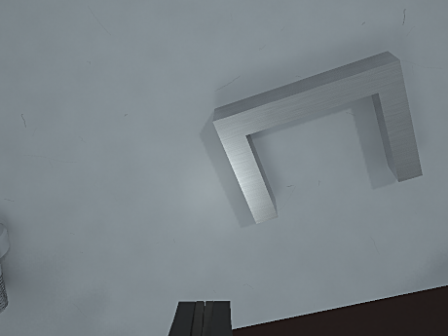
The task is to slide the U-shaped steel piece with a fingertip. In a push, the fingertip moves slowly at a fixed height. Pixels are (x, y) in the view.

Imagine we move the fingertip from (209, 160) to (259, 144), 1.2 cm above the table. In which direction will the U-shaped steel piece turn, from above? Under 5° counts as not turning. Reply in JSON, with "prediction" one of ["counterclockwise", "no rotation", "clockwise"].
{"prediction": "no rotation"}
